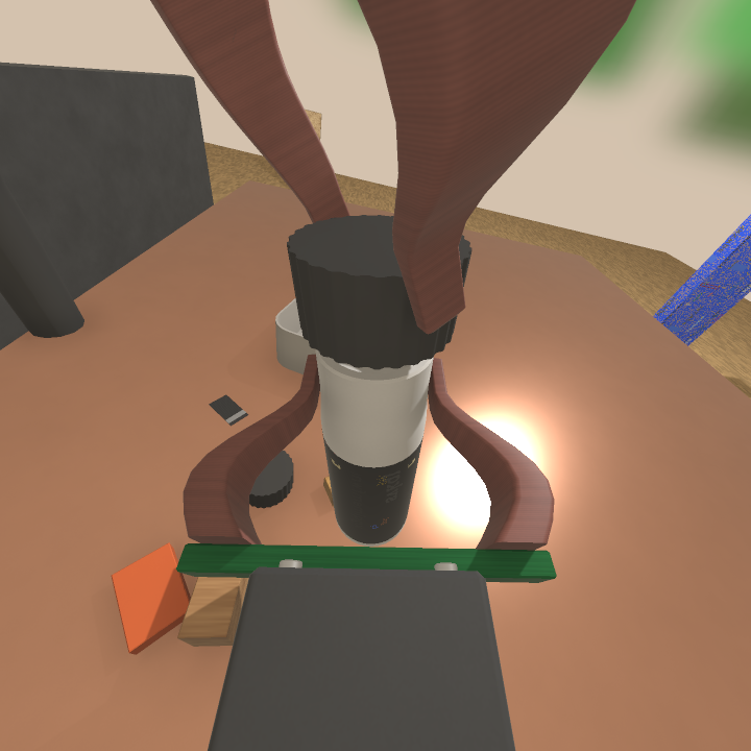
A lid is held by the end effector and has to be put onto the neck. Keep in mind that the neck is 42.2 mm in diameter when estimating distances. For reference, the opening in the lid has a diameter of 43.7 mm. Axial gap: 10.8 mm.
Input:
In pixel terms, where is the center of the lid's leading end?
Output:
(377, 320)
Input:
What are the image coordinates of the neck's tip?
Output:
(375, 341)
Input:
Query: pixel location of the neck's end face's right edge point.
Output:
(432, 343)
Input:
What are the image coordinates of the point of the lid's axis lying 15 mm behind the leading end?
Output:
(378, 275)
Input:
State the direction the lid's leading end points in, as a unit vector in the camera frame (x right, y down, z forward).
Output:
[-0.03, 0.75, 0.66]
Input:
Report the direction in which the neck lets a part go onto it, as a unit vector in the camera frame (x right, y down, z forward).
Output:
[-0.03, 0.75, 0.66]
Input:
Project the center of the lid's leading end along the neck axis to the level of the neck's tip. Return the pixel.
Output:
(376, 347)
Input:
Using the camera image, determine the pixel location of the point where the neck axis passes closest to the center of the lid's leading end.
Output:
(376, 314)
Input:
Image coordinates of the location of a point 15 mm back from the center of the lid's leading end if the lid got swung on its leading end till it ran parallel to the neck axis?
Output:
(378, 275)
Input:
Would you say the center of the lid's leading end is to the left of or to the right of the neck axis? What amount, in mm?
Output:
1 mm right
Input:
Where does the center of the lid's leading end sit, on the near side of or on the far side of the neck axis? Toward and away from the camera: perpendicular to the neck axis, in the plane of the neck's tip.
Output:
near side
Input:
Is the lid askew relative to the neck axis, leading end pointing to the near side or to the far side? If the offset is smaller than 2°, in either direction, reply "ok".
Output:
ok
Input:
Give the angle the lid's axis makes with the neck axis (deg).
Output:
0
